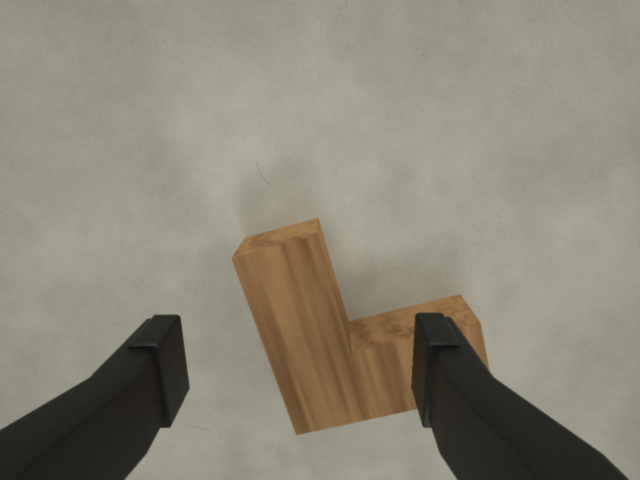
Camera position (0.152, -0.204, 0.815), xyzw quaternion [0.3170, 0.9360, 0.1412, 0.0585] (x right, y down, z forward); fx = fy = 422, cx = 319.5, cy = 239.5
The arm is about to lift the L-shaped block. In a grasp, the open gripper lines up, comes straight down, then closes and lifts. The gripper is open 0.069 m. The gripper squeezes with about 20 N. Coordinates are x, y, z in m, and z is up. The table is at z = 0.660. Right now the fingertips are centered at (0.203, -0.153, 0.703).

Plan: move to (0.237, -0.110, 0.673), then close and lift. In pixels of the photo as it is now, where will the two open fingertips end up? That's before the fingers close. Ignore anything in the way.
(218, 427) and (385, 427)

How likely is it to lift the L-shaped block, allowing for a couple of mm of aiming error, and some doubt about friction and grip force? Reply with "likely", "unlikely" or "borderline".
unlikely

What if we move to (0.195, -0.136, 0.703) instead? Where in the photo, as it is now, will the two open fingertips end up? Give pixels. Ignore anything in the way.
(239, 376) and (463, 376)

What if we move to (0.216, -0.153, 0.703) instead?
(155, 374) and (377, 373)

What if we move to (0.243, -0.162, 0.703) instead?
(74, 398) and (290, 398)

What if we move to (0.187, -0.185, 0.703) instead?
(147, 241) and (394, 238)

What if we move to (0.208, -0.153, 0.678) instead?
(197, 322) and (386, 321)

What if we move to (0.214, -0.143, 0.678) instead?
(202, 347) and (387, 347)
